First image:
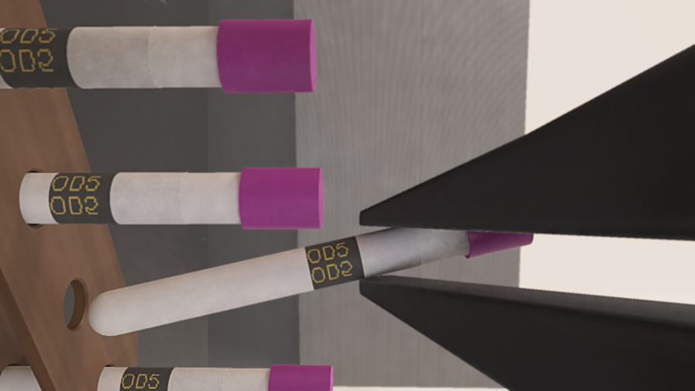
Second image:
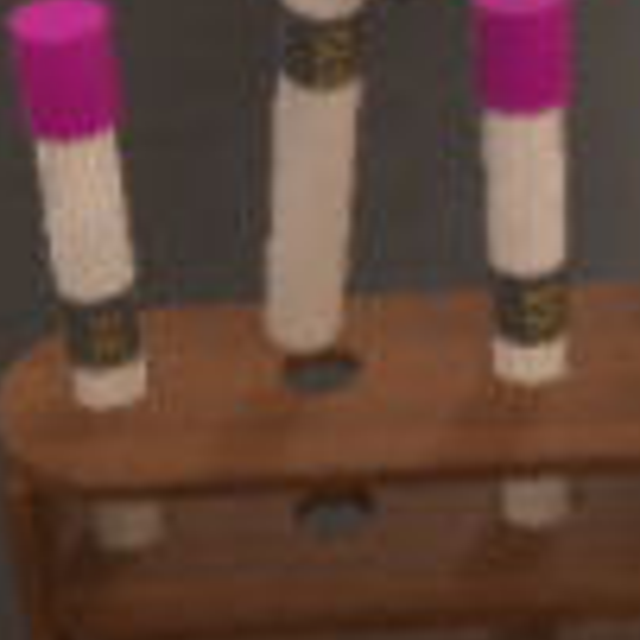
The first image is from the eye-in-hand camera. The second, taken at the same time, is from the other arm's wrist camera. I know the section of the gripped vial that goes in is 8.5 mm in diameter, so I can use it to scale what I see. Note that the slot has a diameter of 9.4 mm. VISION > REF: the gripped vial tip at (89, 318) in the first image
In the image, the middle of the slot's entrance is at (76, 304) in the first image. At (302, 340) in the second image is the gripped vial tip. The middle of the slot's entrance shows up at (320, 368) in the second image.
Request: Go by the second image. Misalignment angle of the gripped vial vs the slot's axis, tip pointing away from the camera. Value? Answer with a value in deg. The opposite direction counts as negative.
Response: 12
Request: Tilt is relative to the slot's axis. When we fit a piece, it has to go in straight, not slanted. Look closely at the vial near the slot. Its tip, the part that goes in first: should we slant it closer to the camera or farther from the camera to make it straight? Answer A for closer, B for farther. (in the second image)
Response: A
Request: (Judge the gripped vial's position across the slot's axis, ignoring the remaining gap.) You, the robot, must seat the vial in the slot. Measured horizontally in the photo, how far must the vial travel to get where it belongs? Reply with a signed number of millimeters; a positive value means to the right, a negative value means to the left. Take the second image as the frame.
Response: +2 mm
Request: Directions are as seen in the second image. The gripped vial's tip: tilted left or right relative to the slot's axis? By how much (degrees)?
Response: 6° left
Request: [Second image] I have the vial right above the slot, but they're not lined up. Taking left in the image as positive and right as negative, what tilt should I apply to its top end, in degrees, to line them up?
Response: 6°
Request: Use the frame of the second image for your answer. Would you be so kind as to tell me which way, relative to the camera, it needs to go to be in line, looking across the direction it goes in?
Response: Toward the camera
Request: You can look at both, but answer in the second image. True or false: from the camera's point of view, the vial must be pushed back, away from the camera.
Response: False
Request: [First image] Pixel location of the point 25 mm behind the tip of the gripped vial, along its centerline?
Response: (220, 288)
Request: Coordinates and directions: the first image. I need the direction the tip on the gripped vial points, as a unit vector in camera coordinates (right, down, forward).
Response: [-0.97, 0.21, -0.07]
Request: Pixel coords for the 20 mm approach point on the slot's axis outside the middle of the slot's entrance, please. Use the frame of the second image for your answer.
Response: (307, 224)
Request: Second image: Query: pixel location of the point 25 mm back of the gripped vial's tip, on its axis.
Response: (312, 186)
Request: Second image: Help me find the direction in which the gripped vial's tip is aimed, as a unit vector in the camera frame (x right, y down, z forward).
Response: [-0.08, 0.73, 0.68]
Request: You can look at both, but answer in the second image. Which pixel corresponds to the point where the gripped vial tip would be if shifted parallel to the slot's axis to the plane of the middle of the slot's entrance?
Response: (304, 360)
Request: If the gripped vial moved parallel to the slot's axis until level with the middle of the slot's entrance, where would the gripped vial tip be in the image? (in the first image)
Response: (75, 318)
